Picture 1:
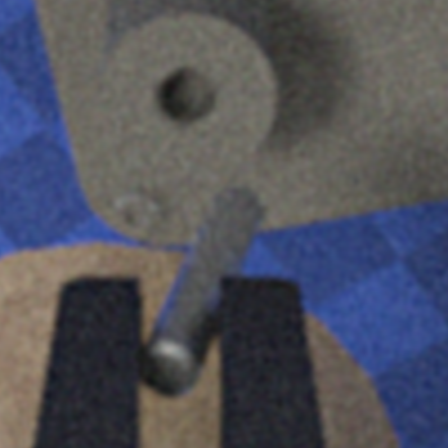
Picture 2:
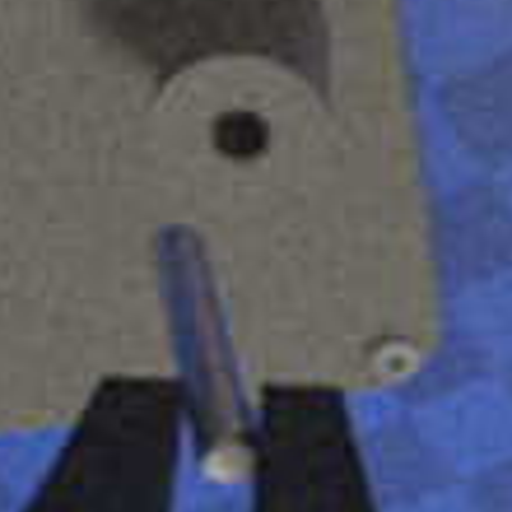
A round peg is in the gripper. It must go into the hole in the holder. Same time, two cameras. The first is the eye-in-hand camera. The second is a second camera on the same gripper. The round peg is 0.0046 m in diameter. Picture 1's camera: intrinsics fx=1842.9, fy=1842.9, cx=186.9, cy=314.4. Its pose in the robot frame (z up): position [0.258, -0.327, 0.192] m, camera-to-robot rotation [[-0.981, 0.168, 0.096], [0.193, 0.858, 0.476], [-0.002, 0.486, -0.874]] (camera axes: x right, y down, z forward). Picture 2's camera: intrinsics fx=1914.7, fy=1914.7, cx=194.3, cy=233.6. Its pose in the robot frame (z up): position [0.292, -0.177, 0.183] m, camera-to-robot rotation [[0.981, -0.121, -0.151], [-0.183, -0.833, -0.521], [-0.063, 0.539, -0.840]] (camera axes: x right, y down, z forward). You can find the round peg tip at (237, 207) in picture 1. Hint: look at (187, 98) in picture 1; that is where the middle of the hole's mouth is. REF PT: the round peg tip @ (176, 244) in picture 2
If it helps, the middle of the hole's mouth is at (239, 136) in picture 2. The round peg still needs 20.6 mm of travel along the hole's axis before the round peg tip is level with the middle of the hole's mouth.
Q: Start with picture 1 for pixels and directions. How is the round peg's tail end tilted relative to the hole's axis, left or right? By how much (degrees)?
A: 12 degrees left
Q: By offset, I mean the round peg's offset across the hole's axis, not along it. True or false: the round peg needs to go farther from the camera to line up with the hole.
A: False
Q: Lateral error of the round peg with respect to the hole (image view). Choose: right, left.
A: Right
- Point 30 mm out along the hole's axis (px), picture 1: (186, 243)
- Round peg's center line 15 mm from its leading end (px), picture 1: (202, 289)
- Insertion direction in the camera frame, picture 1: [0.00, -0.49, 0.87]
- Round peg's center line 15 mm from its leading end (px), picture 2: (202, 351)
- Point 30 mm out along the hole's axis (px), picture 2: (222, 326)
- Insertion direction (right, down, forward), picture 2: [0.06, -0.54, 0.84]
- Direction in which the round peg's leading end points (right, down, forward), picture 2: [-0.14, -0.54, 0.83]
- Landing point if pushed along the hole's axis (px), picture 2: (192, 121)
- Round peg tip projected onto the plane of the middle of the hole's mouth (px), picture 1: (233, 112)
